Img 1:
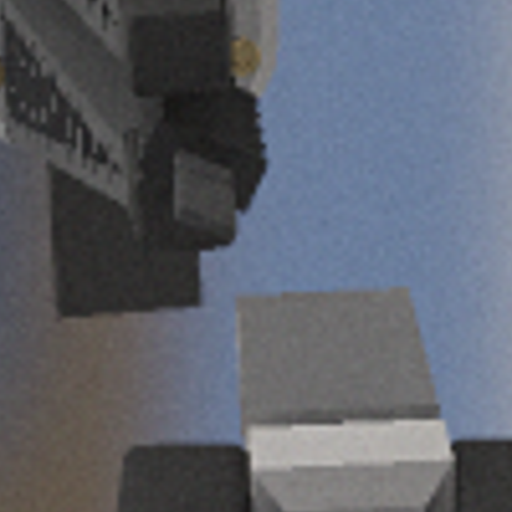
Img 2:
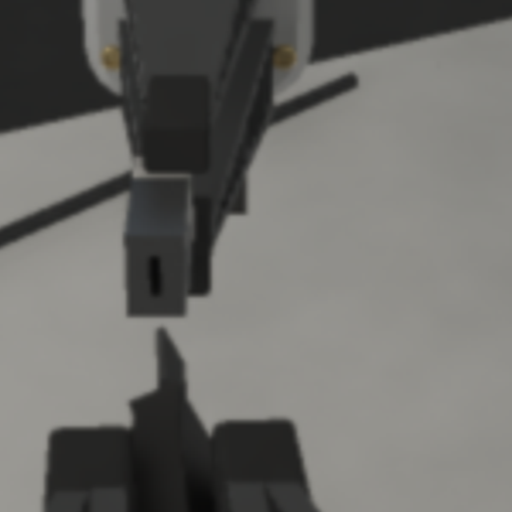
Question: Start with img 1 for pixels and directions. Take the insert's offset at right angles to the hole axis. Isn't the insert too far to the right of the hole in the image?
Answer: No

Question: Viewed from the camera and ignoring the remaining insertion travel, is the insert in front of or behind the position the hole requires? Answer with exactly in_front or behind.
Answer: behind

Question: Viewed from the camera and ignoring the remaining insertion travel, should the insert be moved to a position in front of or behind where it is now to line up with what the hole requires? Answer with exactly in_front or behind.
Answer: in_front

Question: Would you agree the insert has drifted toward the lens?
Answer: No

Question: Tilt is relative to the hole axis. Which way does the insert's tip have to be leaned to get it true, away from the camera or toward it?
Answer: Away

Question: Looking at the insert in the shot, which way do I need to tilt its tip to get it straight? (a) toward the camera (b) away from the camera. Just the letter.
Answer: b

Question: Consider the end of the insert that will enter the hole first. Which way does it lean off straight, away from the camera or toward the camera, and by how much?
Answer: Toward the camera, 5°
